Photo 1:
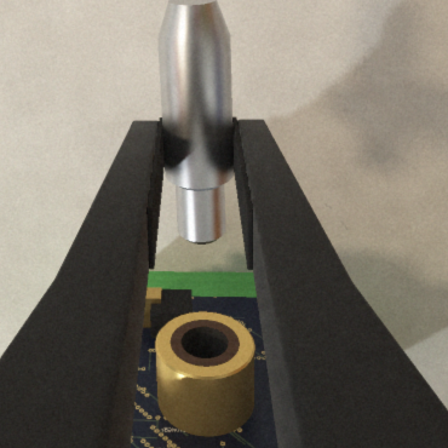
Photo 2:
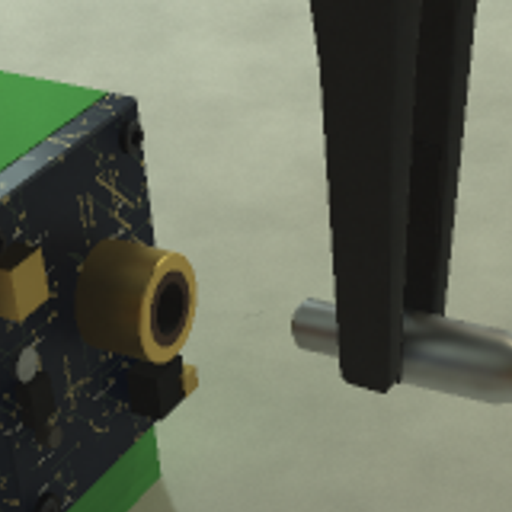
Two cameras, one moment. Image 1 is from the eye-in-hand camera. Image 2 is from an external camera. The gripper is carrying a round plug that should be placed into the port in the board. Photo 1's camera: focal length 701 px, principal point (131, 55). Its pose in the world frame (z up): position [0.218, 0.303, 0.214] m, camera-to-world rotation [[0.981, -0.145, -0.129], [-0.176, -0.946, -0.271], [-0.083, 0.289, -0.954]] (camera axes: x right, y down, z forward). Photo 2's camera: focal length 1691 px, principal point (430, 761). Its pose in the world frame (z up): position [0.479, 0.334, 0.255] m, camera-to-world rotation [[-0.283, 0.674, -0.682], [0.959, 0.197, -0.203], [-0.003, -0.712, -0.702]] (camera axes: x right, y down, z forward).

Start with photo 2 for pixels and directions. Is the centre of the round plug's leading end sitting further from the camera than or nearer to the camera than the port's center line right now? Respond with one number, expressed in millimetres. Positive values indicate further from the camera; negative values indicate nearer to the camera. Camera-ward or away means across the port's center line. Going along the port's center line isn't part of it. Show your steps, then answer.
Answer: Photo 2: tip at (298, 322), port at (170, 308)
Photo 1: tip at (201, 235), port at (204, 342)
Let g be the gap along the axis, d the offset away from photo 2's camera, and s the offset downward in photo 2
s ≈ -3.2 mm
In photo 2 it looks 24.3 mm out along the axis: 0.87 g + 0.49 d = 24.3
In photo 1 it looks -0.2 mm across the axis (right is positive): -0.83 d + 0.55 s = -0.2
Solving: g = 29.0 mm, d = -1.9 mm
=> -1.9
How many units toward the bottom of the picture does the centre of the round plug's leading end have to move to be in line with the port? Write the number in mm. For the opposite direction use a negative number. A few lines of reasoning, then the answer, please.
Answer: Tip at (298, 322), port at (170, 308)
Gap along the axis ≈ 28.9 mm
Pushed straight in, it lands at (168, 291)
Its miss has a component of 16.6 px toward the top of the picture
Scale that way ≈ 5.19 px/mm
Offset = 16.6 / 5.19 = 3.2 mm
=> 3.2
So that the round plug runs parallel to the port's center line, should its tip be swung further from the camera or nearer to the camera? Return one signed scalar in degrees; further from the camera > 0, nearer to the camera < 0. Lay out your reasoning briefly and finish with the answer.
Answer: If it were straight, the round plug would be seen about 65° from end-on
It's seen about 66° from end-on
Its back end leans 66 - 65 = 1° further from the camera, so its tip points nearer to the camera
=> 1
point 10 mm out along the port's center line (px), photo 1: (204, 303)
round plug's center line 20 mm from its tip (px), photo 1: (198, 145)
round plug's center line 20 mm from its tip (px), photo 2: (394, 343)
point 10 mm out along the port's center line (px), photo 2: (214, 319)
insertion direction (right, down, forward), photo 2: [-0.91, -0.28, 0.29]
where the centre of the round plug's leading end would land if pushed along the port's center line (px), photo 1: (203, 353)
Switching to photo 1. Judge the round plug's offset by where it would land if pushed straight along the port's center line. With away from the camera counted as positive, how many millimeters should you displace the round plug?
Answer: 3.7 mm
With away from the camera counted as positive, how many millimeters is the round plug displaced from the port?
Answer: -3.7 mm
